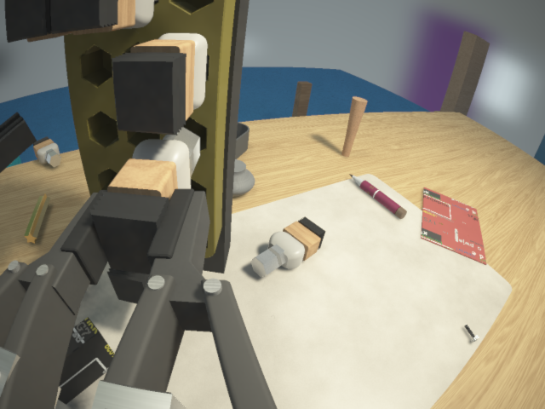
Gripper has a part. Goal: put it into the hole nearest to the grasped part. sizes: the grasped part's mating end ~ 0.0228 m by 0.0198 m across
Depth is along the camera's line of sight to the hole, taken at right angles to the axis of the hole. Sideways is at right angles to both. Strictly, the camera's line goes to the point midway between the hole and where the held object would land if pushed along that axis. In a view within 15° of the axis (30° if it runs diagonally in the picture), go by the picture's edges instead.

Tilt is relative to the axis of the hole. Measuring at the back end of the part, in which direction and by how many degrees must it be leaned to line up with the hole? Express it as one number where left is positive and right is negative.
+3°

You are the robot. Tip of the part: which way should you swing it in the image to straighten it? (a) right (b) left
a

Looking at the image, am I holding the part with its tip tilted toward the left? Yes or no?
Yes
